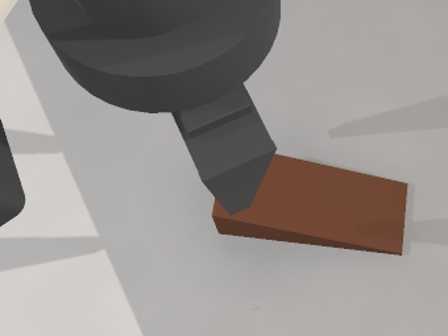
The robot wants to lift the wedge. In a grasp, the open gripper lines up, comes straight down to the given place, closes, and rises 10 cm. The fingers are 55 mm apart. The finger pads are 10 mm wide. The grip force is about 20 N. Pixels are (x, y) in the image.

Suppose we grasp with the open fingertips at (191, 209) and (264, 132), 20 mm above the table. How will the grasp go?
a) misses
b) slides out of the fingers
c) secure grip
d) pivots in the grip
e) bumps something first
b
